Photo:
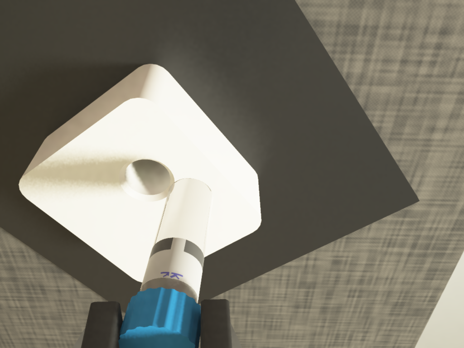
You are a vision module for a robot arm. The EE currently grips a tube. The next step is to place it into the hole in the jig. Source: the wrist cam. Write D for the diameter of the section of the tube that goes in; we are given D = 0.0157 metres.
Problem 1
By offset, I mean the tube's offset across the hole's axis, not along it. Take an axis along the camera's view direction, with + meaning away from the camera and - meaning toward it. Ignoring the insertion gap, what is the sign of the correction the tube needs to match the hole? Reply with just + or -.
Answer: +
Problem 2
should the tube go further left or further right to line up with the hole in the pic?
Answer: further left
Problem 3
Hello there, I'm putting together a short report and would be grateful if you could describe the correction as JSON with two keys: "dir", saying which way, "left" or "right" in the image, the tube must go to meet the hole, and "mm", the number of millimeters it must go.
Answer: {"dir": "left", "mm": 16.5}
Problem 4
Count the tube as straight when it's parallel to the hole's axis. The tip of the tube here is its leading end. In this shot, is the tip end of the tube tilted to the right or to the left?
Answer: It's tilted to the right.
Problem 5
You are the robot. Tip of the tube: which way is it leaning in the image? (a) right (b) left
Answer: a
